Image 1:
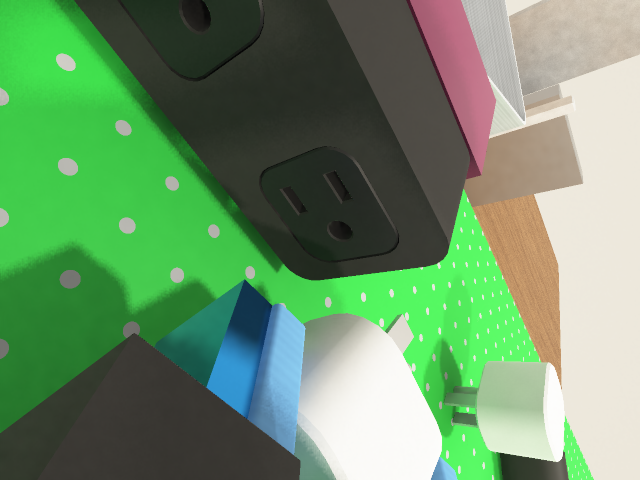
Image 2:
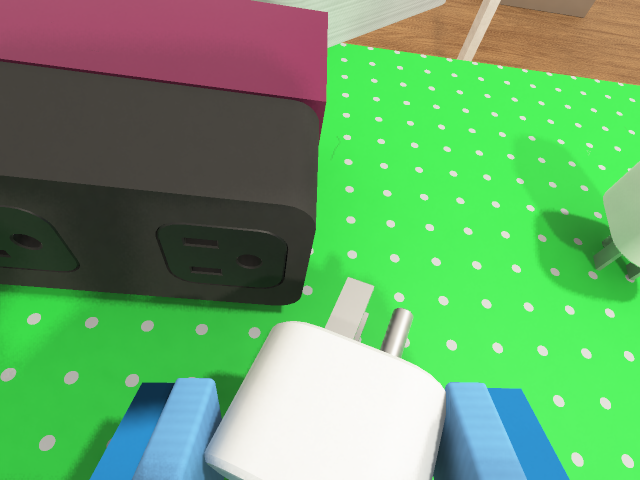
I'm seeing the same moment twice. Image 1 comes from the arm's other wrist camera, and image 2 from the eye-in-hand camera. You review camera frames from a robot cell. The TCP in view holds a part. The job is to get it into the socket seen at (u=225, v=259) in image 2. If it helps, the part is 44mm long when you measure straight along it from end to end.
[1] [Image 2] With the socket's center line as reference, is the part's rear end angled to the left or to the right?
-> left
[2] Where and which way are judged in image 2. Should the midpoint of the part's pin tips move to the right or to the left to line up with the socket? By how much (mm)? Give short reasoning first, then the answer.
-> Tip at (379, 303), socket at (225, 259)
Gap along the axis ≈ 9.2 mm
Pushed straight in, it lands at (377, 270)
Its miss has a component of 152.6 px to the right
Scale that way ≈ 4.06 px/mm
Offset = 152.6 / 4.06 = 37.6 mm
Answer: 37.6 mm left
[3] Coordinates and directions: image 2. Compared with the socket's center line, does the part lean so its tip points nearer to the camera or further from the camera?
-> further
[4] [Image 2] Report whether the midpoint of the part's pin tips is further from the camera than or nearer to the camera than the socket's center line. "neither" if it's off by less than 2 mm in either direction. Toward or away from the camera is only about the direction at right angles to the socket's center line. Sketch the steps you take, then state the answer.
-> Image 2: tip at (379, 303), socket at (225, 259)
Image 1: tip at (393, 347), socket at (327, 212)
Let g be the gap along the axis, d the offset away from image 2's camera, and s the offset to the right in image 2
s ≈ 37.6 mm
In image 2 it looks 4.2 mm out along the axis: 0.86 g + 0.5 d - 0.11 s = 4.2
In image 1 it looks 31.7 mm across the axis (right is positive): -0.51 d + 0.86 s = 31.7
Solving: g = 9.0 mm, d = 1.2 mm
Answer: neither
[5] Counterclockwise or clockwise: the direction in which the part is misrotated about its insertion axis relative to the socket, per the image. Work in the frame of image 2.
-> counterclockwise
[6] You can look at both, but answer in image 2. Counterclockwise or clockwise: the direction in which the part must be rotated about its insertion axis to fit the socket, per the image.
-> clockwise
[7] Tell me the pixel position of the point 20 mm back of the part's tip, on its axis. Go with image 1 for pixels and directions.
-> (357, 398)
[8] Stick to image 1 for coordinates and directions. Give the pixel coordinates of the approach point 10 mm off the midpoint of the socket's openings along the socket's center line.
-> (309, 242)
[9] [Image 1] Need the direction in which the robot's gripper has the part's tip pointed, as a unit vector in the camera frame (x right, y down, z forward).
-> [0.54, -0.34, 0.77]
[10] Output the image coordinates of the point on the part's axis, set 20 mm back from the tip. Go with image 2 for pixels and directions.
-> (350, 382)
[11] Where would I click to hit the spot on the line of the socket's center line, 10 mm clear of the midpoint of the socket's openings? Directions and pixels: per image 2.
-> (217, 296)
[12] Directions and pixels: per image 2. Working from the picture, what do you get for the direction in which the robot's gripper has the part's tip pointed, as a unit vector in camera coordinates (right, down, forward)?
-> [0.39, -0.72, 0.58]
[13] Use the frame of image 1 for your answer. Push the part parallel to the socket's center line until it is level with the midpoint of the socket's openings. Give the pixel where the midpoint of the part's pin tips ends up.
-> (402, 318)
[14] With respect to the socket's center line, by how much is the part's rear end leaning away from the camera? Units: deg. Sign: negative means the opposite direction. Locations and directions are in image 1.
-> -17
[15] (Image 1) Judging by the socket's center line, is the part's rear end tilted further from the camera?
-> no
